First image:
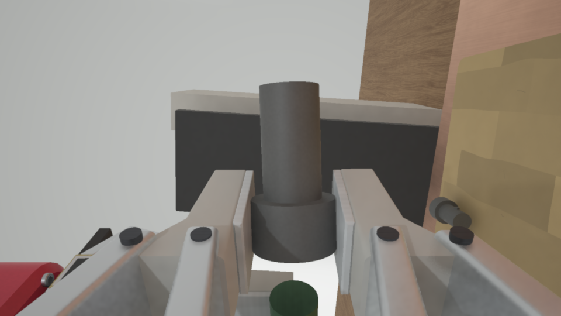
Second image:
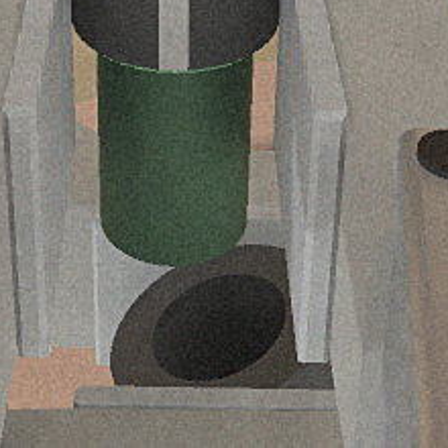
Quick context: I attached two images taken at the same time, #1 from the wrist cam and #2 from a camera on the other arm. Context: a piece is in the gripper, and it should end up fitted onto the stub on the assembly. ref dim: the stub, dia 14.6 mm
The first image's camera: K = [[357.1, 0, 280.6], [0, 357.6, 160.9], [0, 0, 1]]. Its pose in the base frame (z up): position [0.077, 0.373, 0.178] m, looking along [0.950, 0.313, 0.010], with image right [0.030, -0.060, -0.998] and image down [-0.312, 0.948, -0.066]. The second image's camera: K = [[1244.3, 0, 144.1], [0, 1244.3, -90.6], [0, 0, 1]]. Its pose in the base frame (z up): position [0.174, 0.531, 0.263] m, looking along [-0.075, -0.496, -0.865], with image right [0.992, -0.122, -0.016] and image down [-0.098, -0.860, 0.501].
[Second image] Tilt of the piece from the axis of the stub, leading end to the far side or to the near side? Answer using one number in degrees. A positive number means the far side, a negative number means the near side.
1

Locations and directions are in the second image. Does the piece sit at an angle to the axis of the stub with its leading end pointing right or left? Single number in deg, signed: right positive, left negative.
-20

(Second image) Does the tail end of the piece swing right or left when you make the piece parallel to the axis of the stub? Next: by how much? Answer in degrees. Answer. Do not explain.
Left, 20°

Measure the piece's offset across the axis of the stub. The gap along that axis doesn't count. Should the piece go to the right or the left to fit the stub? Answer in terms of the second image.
It should go to the left.

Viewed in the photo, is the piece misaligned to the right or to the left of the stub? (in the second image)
Right

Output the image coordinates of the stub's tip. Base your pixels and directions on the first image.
(293, 297)

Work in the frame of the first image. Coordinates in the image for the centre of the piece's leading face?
(294, 248)

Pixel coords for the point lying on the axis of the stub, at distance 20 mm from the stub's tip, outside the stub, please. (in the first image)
(293, 242)

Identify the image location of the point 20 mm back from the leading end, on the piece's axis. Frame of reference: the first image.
(292, 180)

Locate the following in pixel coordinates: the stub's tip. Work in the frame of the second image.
(173, 215)

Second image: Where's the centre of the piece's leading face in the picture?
(218, 324)

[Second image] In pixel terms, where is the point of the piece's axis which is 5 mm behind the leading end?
(233, 359)

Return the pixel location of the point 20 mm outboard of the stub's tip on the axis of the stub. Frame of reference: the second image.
(172, 366)

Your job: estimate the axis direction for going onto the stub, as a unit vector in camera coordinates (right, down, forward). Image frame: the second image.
[0.00, -0.90, -0.43]

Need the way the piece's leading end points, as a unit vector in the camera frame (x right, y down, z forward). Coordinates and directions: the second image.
[-0.35, -0.86, -0.38]

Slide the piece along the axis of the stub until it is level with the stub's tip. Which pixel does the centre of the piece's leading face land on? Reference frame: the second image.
(221, 214)

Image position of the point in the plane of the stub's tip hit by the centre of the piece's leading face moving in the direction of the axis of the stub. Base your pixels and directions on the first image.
(294, 286)

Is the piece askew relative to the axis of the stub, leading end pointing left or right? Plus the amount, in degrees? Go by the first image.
Right, 1°

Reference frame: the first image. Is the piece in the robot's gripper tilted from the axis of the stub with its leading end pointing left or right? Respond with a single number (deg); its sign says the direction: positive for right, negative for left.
1
